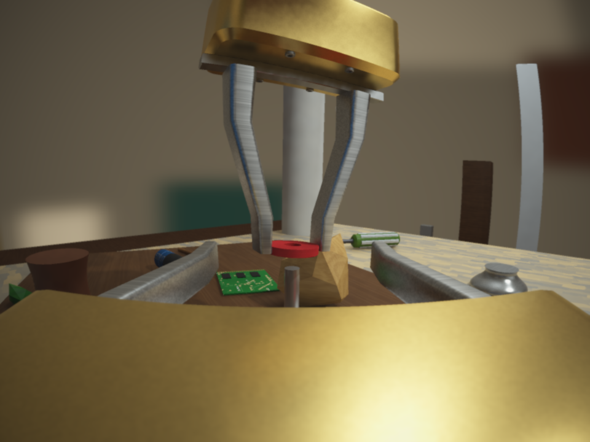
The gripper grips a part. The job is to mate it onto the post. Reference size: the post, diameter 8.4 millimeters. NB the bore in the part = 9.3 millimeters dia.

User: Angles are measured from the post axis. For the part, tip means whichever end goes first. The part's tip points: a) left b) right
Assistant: a

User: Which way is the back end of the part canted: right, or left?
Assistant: It's canted right.
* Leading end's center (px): [292, 252]
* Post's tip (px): [292, 268]
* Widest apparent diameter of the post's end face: 15 px
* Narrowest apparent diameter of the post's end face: 4 px
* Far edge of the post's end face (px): [292, 266]
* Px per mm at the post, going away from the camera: 0.5
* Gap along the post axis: 8.8 mm
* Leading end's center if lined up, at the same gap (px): [292, 252]
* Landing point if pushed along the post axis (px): [292, 268]
